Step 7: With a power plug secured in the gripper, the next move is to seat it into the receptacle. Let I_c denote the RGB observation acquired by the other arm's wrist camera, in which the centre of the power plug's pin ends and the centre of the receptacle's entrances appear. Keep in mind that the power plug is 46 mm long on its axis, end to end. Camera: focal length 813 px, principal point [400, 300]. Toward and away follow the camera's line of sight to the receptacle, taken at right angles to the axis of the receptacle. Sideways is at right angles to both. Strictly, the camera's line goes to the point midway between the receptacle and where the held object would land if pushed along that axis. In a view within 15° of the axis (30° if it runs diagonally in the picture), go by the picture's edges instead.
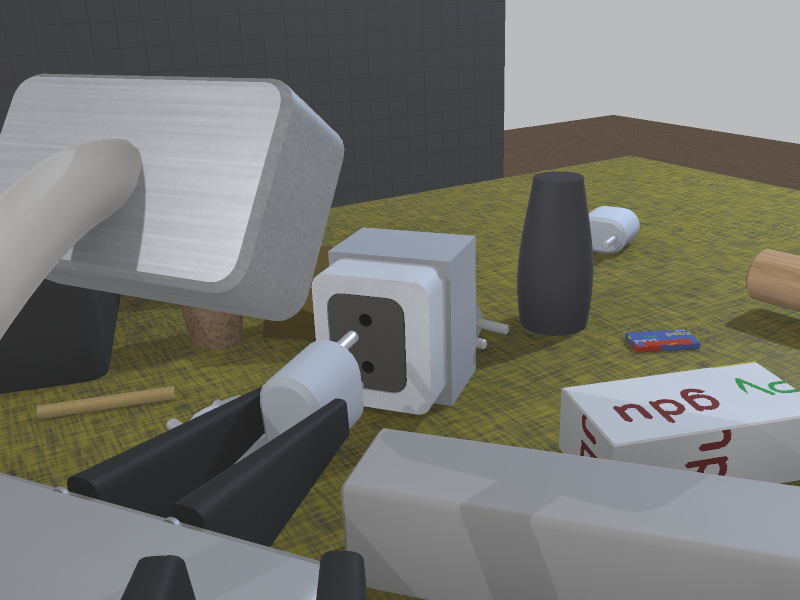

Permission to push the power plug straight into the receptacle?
Not yet. Tilt the power plug's tail end 3° towards the camera, pivoting on its tip. Move the power plug 1 mm left and 2 mm away from the camera. Then push it straight in.
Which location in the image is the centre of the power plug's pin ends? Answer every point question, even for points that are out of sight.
[356, 360]
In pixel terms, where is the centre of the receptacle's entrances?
[366, 344]
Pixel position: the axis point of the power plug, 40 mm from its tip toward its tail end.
[299, 416]
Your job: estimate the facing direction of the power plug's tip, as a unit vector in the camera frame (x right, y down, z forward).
[0.40, -0.38, 0.83]
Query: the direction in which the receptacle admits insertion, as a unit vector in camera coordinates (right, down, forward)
[0.36, -0.35, 0.87]
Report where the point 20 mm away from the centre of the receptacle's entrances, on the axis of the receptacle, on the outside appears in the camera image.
[344, 366]
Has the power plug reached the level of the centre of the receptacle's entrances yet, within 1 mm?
No
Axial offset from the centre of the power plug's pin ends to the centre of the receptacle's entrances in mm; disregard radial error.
15 mm
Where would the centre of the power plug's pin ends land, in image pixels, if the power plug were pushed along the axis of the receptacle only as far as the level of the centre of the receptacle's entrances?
[372, 343]
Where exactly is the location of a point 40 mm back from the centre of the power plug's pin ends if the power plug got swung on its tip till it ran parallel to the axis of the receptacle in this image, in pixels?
[304, 413]
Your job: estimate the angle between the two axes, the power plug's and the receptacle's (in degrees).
3°
